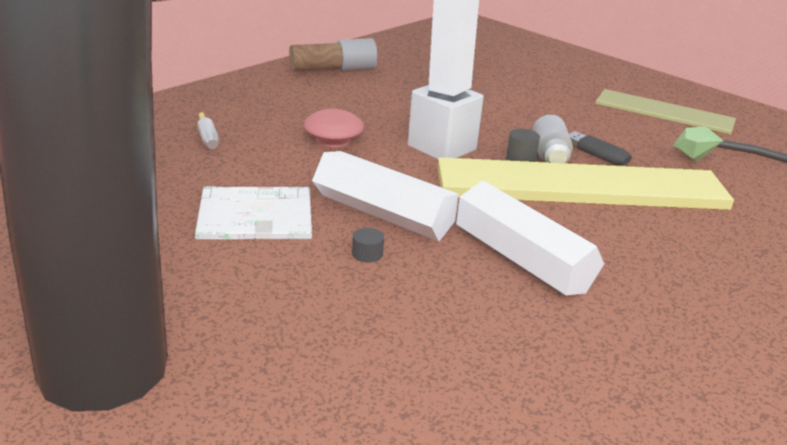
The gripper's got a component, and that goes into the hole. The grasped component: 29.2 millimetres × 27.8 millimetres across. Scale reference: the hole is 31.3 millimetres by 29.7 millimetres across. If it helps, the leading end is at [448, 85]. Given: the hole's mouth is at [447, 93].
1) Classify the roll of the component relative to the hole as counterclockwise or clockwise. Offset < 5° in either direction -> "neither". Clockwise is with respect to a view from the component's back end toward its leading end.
neither
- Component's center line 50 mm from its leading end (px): [453, 14]
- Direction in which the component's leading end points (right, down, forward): [-0.03, 0.82, 0.57]
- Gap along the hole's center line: 4.3 mm
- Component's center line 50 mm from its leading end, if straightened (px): [456, 12]
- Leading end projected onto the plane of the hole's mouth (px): [447, 91]
